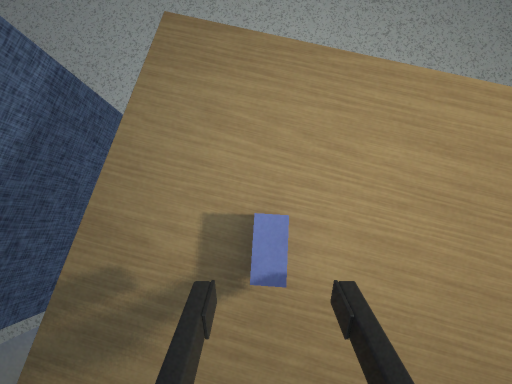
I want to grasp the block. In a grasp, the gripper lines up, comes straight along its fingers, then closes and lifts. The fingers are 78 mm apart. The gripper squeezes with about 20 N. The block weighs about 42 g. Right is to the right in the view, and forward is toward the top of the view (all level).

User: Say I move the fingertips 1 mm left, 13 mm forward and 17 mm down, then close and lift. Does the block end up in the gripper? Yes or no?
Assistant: Yes

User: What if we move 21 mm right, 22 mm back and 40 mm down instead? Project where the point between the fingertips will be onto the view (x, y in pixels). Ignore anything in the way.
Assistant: (294, 302)

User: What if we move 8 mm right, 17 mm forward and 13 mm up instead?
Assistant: (287, 268)

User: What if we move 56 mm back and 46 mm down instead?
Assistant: (270, 343)

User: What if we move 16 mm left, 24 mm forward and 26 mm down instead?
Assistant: (250, 249)

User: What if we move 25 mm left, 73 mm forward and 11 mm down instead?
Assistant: (239, 187)

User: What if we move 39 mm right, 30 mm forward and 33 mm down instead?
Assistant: (315, 241)
